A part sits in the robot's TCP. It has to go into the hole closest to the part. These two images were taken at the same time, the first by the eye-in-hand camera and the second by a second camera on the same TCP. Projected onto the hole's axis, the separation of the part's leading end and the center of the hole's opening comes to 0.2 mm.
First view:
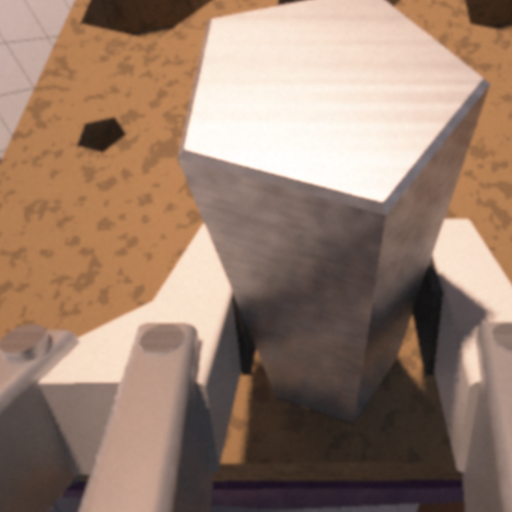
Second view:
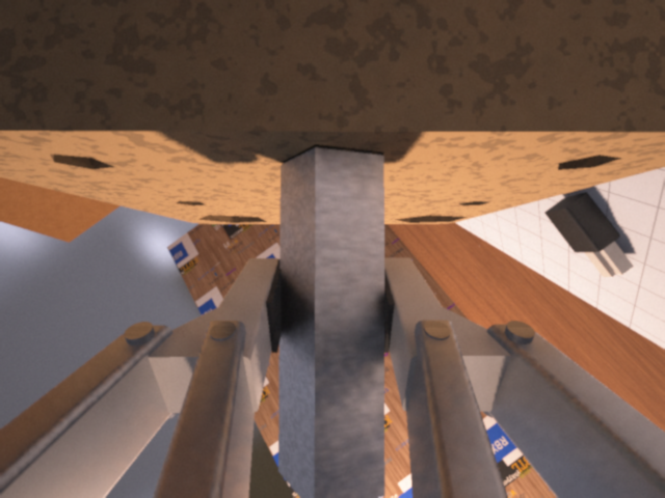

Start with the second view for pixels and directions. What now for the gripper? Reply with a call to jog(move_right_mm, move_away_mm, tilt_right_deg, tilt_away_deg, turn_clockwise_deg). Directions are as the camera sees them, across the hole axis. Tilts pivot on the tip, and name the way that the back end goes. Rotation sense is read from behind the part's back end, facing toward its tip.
jog(0.0, 0.1, 0, 0, 0)
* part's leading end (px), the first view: (332, 357)
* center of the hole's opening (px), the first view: (332, 357)
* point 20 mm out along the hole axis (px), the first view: (331, 325)
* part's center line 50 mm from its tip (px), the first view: (330, 247)
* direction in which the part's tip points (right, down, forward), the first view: [-0.01, 0.55, 0.83]
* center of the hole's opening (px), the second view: (334, 162)
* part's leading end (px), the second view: (334, 163)
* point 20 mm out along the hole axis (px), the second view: (334, 238)
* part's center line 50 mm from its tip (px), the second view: (334, 353)
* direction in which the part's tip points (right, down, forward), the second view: [0.00, -1.00, 0.03]
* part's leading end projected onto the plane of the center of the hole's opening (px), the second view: (334, 162)
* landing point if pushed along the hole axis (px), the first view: (332, 357)

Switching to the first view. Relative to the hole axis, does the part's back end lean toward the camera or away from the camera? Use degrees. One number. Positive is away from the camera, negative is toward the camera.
0
